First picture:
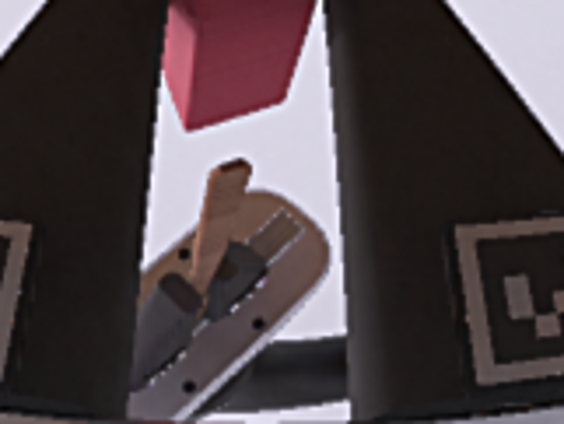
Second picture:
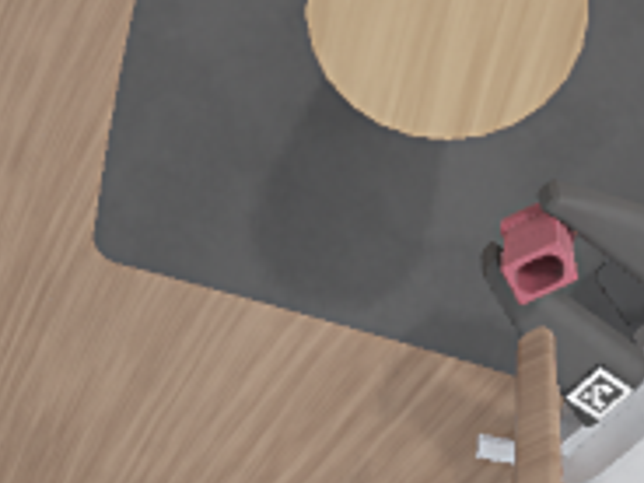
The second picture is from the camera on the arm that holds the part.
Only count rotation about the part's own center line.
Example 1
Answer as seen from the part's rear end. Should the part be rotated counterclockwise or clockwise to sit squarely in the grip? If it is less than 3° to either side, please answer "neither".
clockwise

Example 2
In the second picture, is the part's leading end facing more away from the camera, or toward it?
away

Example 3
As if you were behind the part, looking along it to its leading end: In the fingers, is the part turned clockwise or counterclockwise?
counterclockwise

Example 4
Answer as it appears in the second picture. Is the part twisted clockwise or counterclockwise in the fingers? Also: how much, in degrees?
counterclockwise, 25.7°

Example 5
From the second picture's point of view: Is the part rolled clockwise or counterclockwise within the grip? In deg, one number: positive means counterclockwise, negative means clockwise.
25.7
